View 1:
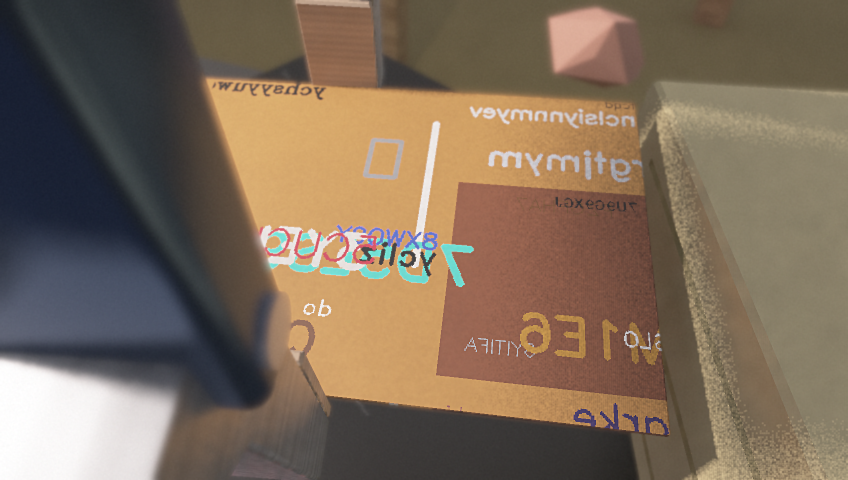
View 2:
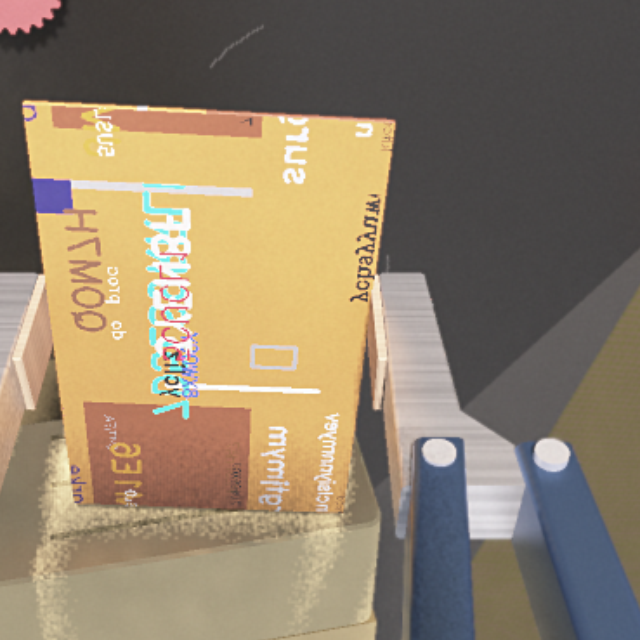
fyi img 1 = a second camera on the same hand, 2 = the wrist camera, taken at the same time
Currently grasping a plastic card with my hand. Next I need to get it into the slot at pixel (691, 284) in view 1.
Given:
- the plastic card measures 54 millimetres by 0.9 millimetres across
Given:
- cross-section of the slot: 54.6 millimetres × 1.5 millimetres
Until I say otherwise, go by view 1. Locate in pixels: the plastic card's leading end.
[649, 240]
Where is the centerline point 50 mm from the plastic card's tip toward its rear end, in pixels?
[308, 212]
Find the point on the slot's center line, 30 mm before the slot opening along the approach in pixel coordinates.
[478, 270]
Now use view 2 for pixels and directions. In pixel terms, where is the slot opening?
[185, 516]
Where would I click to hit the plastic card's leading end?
[209, 507]
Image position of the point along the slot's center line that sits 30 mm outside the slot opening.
[173, 416]
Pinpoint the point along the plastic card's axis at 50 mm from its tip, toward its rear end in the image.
[209, 308]
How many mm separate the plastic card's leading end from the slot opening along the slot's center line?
5.9 mm
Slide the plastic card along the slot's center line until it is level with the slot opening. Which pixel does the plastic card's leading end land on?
[211, 525]
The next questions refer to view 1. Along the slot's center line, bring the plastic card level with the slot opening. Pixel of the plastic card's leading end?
[691, 243]
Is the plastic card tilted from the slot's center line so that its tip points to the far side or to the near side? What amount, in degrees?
Near side, 4.6°
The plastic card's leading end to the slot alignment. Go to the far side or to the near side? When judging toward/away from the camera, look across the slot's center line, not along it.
Near side
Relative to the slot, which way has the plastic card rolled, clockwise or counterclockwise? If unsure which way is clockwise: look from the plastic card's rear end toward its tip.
Clockwise
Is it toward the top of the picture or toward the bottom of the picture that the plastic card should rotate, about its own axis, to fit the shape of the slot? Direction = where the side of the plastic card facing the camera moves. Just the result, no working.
Up
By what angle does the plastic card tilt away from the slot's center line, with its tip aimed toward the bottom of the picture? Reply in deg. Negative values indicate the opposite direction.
1.0
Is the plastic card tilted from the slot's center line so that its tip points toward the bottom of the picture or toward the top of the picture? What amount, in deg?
Down, 1.0°
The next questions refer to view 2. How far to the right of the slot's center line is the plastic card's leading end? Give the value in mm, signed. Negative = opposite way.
5.1
